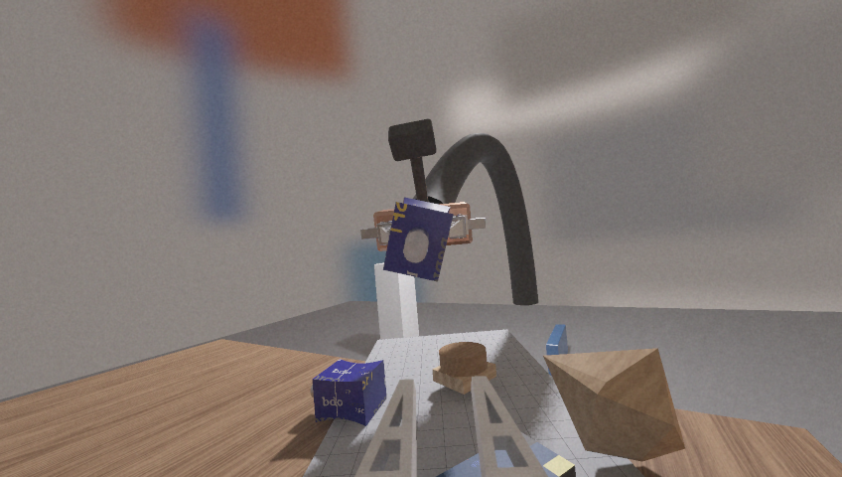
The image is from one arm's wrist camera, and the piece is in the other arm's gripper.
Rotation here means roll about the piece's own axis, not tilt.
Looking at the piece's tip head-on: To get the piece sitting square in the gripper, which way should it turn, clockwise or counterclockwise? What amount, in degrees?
18 deg counterclockwise
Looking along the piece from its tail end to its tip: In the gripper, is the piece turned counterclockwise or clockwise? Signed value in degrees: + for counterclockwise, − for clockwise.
18
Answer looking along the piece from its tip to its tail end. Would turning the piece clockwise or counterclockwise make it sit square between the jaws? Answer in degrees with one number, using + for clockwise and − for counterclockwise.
-18
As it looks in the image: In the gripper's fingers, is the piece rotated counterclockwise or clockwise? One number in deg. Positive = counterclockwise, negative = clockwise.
-18
